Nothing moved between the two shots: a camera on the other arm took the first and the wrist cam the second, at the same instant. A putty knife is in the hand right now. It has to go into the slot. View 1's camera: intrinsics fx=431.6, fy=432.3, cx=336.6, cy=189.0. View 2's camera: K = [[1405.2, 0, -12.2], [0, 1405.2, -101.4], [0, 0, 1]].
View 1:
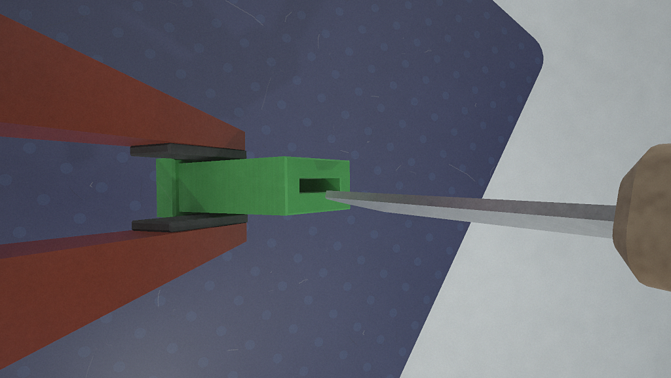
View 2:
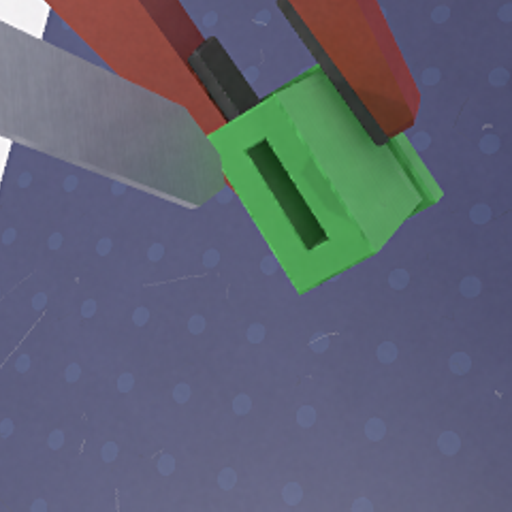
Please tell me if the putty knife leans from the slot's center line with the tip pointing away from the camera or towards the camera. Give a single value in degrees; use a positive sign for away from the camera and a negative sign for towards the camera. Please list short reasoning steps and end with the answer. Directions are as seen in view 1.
If it were straight, the putty knife would be seen about 55° from end-on
It's seen about 28° from end-on
Its tail end leans 55 - 28 = 27° towards the camera, so its tip points away from the camera
=> 27
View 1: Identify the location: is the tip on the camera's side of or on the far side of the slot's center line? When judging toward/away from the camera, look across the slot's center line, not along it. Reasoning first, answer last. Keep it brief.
View 1: tip at [336, 199], slot at [321, 185]
View 2: tip at [220, 171], slot at [286, 195]
Let g be the gap along the axis, d the offset away from view 1's camera, and s the offset downward in view 1
s ≈ 3.1 mm
In view 1 it looks 2.9 mm out along the axis: 0.8 g + 0.6 d - 0.01 s = 2.9
In view 2 it looks -7.4 mm across the axis (down is positive): 0.99 d - 0.13 s = -7.4
Solving: g = 9.0 mm, d = -7.1 mm
=> Camera's side
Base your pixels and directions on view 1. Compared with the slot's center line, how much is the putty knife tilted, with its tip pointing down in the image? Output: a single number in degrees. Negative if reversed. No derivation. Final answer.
-2
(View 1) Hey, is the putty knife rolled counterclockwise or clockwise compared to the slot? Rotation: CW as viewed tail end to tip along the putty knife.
Clockwise
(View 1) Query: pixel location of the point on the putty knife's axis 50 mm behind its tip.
[568, 220]
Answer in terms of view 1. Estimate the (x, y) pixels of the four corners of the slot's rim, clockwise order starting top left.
[300, 177], [340, 178], [340, 191], [300, 193]
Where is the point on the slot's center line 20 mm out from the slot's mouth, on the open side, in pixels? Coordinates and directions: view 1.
[400, 184]
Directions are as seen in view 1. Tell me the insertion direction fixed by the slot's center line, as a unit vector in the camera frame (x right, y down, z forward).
[-0.82, 0.01, 0.58]
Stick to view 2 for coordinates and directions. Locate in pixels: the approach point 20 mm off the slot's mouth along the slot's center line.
[245, 226]
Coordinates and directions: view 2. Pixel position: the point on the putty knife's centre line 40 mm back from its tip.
[33, 91]
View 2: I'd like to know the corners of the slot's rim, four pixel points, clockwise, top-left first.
[245, 151], [265, 139], [328, 239], [308, 251]
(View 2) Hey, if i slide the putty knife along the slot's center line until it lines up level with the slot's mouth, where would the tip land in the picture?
[240, 159]
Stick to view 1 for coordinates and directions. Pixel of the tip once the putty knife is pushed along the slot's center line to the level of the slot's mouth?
[302, 199]
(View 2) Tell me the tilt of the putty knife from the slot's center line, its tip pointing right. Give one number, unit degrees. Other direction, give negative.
15
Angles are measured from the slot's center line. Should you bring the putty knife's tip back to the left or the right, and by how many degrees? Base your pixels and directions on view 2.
The left, 15°
